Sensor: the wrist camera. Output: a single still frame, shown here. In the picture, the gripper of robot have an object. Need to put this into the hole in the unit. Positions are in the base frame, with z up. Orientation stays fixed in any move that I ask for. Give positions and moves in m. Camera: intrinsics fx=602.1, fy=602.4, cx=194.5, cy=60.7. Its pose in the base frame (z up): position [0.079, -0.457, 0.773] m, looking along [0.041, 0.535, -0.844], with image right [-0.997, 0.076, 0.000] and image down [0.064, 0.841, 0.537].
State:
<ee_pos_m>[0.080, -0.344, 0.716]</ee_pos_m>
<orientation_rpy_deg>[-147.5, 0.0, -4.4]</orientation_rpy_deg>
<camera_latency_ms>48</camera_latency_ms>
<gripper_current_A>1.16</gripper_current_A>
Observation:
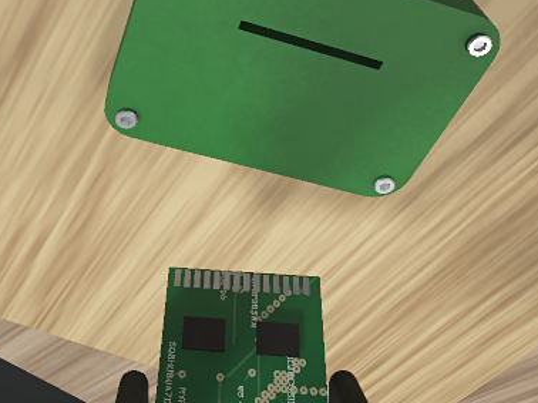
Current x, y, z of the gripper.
[0.080, -0.344, 0.716]

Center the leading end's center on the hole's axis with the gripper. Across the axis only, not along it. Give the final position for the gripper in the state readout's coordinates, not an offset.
[0.063, -0.383, 0.716]
